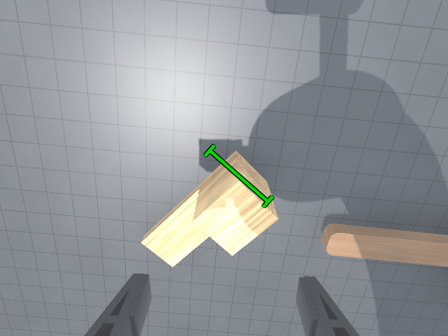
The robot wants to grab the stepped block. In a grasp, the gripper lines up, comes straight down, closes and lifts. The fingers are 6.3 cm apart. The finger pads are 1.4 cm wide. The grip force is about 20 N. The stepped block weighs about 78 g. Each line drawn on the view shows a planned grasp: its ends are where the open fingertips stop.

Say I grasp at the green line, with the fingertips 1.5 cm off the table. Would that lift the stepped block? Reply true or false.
true
